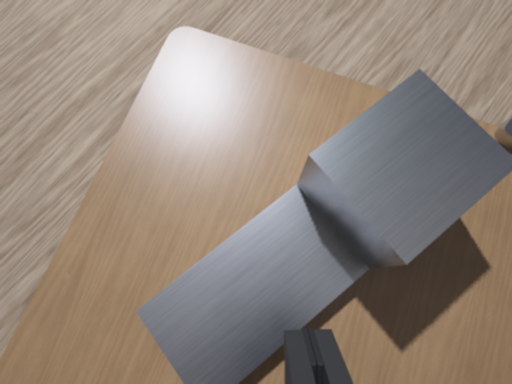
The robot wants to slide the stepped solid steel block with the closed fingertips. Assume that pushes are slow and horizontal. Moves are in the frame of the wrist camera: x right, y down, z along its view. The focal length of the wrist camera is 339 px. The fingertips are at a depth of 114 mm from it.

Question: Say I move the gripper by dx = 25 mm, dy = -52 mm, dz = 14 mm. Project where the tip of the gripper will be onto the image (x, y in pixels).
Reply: (368, 197)

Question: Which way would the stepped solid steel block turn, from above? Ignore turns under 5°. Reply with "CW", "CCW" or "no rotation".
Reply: no rotation

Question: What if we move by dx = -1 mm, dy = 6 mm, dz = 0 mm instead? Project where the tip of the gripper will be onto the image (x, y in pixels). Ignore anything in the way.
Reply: (304, 373)

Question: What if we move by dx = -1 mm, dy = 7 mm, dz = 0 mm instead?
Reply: (304, 376)
